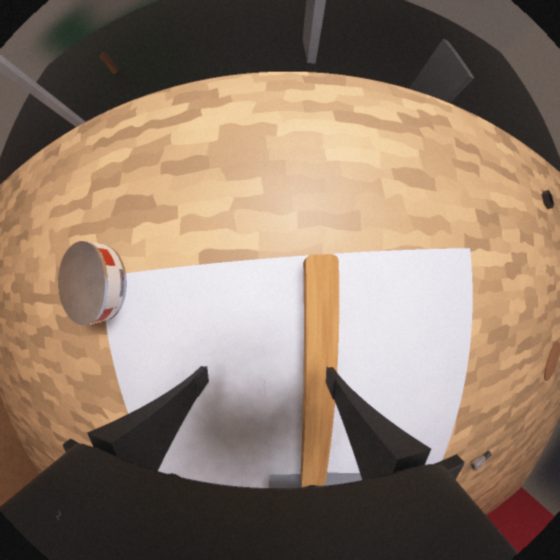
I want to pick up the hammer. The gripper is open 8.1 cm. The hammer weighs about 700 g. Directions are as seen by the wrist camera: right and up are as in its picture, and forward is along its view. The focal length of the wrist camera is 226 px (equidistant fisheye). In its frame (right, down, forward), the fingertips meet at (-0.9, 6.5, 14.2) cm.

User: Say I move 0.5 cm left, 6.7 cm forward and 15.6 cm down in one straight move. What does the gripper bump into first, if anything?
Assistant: The hammer
